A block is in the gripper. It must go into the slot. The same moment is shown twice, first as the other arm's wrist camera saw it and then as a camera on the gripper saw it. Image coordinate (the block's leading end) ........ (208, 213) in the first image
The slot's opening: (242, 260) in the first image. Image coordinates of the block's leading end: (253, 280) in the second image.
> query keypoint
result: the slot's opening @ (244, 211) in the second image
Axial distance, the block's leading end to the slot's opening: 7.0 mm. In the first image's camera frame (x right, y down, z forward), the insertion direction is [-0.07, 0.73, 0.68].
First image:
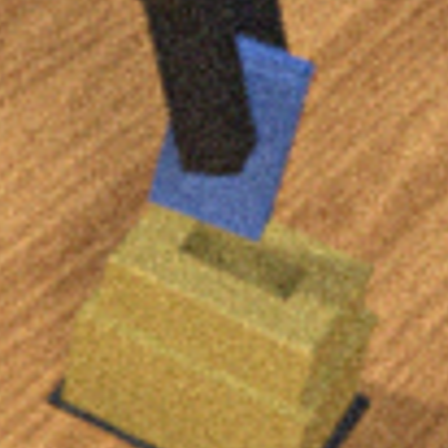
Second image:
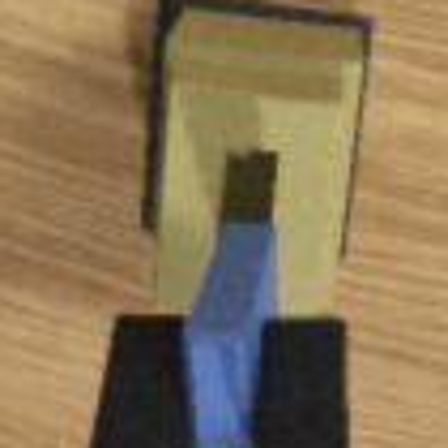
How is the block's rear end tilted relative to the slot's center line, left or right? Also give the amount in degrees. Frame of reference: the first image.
1.6 degrees right
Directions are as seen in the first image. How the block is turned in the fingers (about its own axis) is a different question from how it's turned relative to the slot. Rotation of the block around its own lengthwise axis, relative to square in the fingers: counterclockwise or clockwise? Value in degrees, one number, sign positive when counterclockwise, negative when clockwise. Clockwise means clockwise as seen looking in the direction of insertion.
0.0
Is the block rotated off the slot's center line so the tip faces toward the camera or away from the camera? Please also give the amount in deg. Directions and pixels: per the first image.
2.6 degrees toward
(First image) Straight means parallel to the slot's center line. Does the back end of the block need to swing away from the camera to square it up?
No
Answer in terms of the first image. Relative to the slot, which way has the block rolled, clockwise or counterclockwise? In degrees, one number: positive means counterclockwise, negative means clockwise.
7.1
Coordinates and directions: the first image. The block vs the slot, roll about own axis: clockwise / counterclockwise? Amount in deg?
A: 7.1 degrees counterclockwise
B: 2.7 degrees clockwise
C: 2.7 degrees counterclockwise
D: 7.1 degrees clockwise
A
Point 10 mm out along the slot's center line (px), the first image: (256, 203)
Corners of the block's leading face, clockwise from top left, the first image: (165, 187), (262, 223), (252, 240), (155, 203)
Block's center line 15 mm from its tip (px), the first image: (233, 121)
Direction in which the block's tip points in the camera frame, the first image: [-0.11, 0.76, 0.65]
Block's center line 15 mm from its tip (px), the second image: (234, 348)
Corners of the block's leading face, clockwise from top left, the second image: (234, 226), (269, 227), (273, 332), (238, 331)
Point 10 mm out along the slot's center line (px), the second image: (236, 249)
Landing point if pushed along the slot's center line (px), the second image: (258, 253)
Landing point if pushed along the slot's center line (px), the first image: (199, 253)
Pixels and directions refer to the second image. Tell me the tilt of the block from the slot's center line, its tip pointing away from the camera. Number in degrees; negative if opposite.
0.6
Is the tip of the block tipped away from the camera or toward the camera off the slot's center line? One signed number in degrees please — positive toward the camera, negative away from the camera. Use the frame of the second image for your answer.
-0.6
